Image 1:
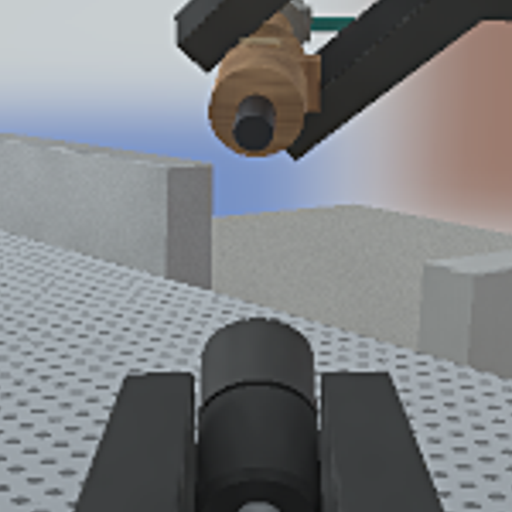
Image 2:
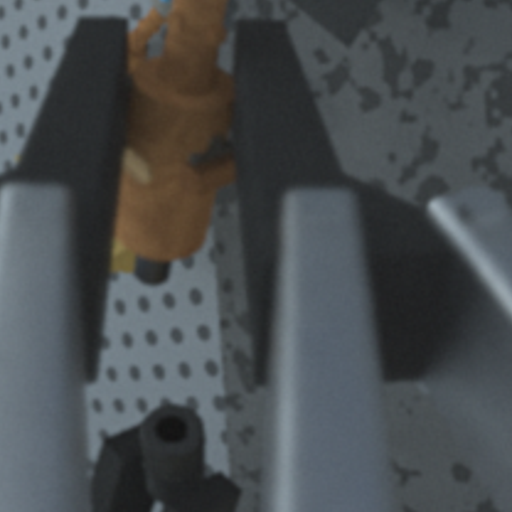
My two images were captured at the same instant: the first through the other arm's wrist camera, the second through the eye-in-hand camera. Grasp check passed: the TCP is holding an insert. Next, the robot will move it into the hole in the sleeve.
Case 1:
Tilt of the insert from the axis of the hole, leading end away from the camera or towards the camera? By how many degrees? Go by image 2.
4° towards
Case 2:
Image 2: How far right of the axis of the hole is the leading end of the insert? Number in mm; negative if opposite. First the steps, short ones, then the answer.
Leading end at (151, 274), hole at (172, 428)
Gap along the axis ≈ 47.9 mm
Pushed straight in, it lands at (164, 431)
Its miss has a component of 7.6 px left
Scale that way ≈ 5.0 px/mm
Offset = 7.6 / 5.0 = 1.5 mm
Answer: -1.5
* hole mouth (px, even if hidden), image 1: (257, 359)
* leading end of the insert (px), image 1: (253, 133)
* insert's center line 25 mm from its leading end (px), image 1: (261, 83)
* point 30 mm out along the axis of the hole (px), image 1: (257, 211)
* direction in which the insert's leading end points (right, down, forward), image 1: [-0.04, 0.52, -0.85]
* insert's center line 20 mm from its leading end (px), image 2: (168, 175)
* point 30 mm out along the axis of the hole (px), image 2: (165, 339)
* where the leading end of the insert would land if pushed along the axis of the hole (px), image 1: (252, 349)
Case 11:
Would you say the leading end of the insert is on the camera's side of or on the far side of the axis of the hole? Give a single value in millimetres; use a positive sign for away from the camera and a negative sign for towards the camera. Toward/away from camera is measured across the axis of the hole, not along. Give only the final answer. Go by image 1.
-1.5
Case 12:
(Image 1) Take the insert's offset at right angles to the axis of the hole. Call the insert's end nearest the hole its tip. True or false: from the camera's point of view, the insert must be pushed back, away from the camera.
True
